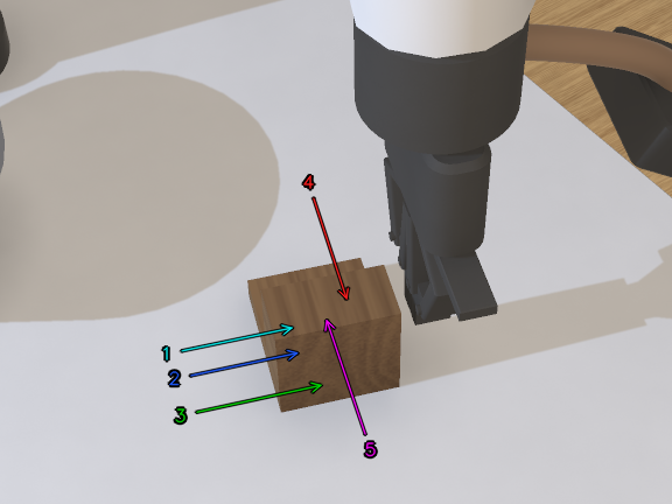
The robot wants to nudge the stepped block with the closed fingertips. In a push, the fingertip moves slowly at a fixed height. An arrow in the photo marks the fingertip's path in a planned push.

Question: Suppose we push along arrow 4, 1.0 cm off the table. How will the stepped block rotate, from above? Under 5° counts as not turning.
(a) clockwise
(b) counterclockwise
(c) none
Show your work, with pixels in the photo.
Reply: The push goes from (313, 198) to (346, 298).
In the photo, it goes mostly down.
The center of mass is at (327, 331). Projected to the push's height, it's at (328, 348).
The push's line passes right of the center of mass.
Pushing down, right of the center of mass, turns it clockwise.
Answer: a
